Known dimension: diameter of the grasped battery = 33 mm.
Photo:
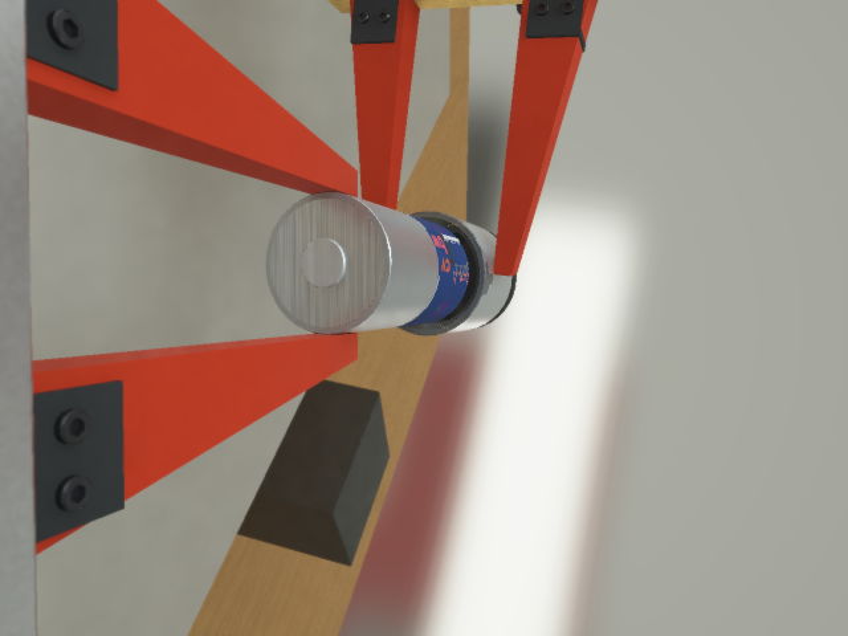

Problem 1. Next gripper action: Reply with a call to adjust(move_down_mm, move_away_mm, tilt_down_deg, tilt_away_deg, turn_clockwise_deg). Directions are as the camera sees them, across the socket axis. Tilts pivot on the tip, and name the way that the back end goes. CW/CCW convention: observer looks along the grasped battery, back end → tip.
adjust(0.0, 0.1, 0, 0, 0)

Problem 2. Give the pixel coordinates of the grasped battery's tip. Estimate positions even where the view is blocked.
(420, 273)

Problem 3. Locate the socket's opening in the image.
(425, 273)

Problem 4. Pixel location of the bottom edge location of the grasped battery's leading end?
(414, 323)

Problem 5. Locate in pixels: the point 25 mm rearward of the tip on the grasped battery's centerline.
(388, 269)

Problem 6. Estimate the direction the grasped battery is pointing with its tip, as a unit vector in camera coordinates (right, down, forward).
[0.35, -0.03, 0.94]

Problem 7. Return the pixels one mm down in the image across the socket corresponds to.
3.0

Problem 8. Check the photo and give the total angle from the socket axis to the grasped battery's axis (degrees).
0°
